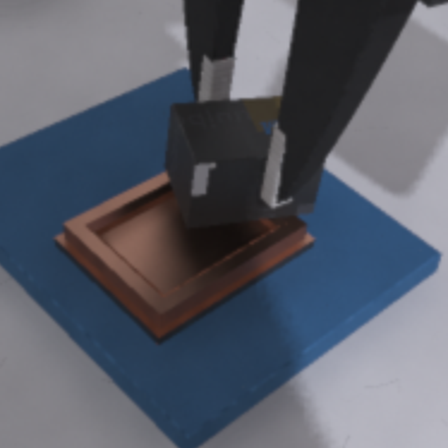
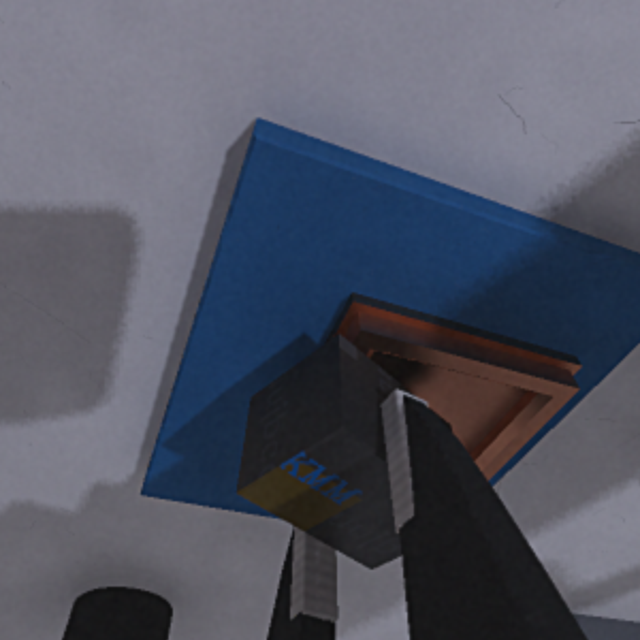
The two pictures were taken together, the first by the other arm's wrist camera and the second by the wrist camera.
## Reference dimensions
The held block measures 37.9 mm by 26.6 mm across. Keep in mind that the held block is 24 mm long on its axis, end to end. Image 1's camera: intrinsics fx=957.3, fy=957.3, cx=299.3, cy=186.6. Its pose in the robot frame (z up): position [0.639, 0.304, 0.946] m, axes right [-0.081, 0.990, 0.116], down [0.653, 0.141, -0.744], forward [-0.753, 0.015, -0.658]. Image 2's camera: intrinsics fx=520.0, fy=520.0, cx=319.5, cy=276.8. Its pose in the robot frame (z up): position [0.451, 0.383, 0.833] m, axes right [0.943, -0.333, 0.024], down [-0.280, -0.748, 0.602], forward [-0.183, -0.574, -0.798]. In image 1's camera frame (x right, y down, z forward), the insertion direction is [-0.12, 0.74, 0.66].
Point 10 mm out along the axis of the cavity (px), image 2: [437, 458]

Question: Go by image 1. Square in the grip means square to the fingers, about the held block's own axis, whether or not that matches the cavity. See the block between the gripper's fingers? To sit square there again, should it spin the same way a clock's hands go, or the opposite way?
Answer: It should spin the opposite way to a clock's hands, by 17°.

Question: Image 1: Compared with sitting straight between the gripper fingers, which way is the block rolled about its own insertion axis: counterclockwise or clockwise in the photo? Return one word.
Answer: clockwise
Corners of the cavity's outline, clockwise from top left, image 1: [94, 226], [208, 166], [278, 221], [164, 289]
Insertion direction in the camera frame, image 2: [-0.02, -0.60, 0.80]

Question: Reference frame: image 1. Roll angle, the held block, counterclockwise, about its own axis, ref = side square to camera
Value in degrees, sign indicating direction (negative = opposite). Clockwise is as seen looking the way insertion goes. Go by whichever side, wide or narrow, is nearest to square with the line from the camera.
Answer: 24

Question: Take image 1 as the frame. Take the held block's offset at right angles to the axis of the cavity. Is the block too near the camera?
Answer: No

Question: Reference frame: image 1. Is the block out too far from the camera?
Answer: Yes
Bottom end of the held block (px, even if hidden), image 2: [352, 409]
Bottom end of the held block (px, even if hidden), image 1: [237, 191]
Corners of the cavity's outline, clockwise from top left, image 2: [375, 357], [541, 400], [472, 472], [323, 440]

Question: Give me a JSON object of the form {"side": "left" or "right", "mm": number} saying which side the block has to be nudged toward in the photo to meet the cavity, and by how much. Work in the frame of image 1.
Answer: {"side": "left", "mm": 13.5}

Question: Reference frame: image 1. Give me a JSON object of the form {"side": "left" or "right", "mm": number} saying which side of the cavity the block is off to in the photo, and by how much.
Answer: {"side": "right", "mm": 13.5}

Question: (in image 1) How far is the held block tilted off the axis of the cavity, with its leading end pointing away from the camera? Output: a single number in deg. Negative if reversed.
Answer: 0

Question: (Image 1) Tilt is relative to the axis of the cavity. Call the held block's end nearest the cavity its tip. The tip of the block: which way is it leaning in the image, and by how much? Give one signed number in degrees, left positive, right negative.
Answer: 3°

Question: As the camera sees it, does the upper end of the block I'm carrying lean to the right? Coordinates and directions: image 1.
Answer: Yes
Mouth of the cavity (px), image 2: [429, 420]
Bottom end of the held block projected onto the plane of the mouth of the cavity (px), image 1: [237, 194]
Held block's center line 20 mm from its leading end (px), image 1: [246, 138]
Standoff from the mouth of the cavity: 1.3 mm
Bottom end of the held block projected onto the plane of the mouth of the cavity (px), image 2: [352, 405]
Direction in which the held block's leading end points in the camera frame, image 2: [0.01, -0.56, 0.83]
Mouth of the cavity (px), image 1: [188, 223]
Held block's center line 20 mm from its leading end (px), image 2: [357, 489]
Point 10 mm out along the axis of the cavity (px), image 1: [189, 197]

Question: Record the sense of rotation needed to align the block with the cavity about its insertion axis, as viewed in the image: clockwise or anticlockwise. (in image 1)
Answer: anticlockwise

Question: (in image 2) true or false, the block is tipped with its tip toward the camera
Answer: false

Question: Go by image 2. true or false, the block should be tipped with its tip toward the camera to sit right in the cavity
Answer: true
